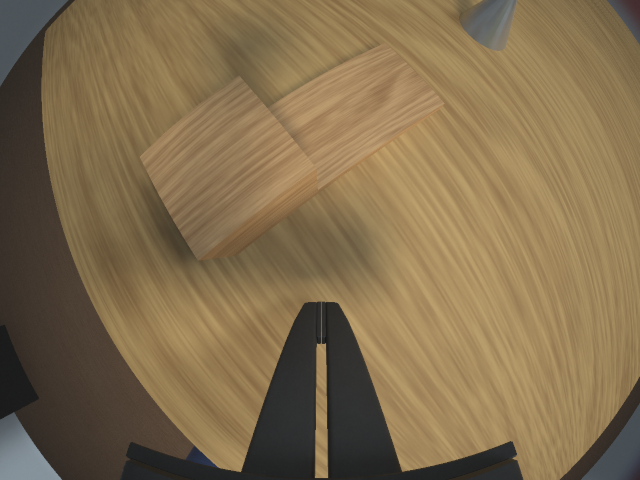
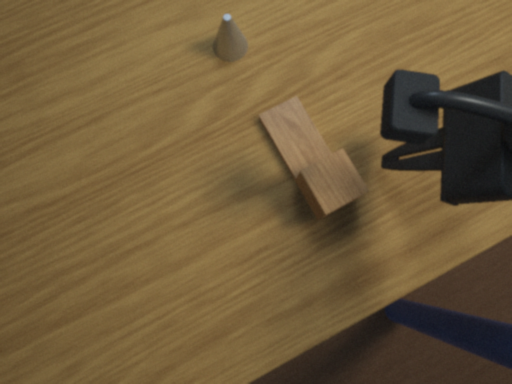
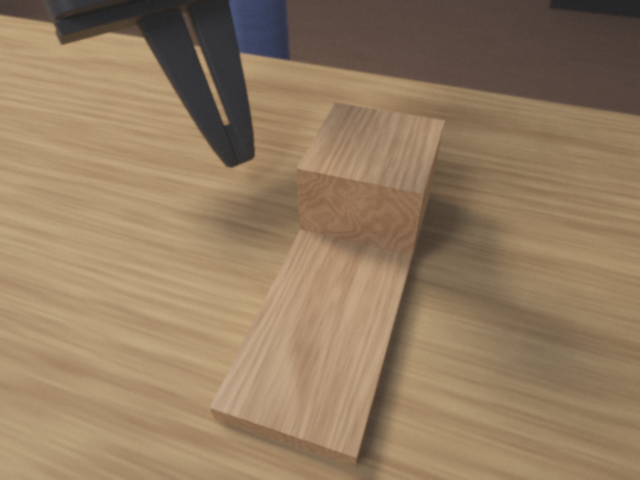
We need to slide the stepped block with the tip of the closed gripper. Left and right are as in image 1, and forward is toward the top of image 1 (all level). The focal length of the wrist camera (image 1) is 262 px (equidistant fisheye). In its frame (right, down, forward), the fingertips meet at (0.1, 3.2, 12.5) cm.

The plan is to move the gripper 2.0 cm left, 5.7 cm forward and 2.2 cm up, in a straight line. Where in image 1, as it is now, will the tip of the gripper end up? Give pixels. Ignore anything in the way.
(273, 178)

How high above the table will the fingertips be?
3.7 cm

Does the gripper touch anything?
Yes.
